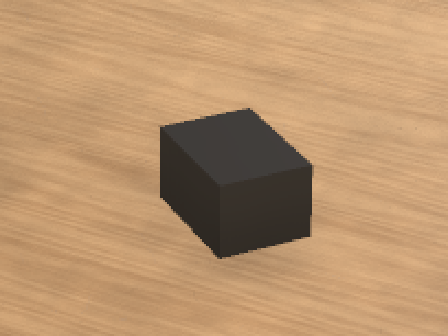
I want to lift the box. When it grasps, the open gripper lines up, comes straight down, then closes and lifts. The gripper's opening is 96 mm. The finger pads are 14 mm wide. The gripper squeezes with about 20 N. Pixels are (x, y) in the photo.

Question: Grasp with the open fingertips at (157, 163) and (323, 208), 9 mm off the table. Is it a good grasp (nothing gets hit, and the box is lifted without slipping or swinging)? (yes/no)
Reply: no
